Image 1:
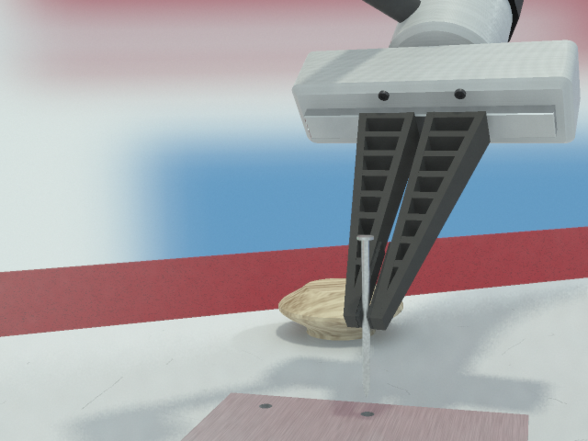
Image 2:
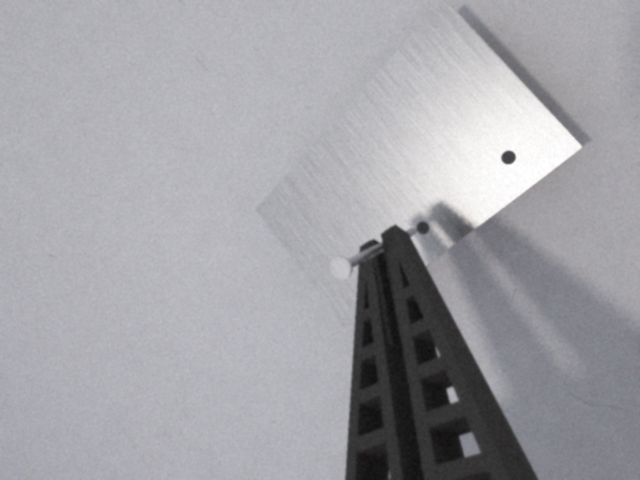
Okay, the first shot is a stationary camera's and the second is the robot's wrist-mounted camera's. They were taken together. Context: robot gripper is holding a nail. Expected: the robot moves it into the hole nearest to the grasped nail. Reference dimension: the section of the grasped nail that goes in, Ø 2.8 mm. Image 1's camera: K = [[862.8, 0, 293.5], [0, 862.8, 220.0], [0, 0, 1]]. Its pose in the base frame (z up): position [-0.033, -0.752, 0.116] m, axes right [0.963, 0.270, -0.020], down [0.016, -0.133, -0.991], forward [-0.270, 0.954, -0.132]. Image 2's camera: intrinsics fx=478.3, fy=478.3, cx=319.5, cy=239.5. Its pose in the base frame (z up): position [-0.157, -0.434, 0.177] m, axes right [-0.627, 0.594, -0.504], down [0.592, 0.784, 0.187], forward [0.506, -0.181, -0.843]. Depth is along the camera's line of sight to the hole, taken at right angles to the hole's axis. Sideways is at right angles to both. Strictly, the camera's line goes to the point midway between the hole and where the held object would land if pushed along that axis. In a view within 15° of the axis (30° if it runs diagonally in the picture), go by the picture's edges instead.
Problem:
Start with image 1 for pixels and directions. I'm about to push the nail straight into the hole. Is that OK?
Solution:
Yes. It's lined up and straight, so guide it straight in.
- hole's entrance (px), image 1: [367, 414]
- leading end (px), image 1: [366, 397]
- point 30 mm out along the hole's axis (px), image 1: [366, 335]
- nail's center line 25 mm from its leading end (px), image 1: [366, 332]
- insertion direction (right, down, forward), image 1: [0.02, 0.99, 0.13]
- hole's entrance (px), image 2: [422, 228]
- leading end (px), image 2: [416, 229]
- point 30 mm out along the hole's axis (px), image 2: [393, 243]
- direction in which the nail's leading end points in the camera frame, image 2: [0.51, -0.19, 0.84]
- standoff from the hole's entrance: 6 mm
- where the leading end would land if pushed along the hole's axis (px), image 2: [422, 226]
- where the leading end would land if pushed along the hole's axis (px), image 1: [366, 414]
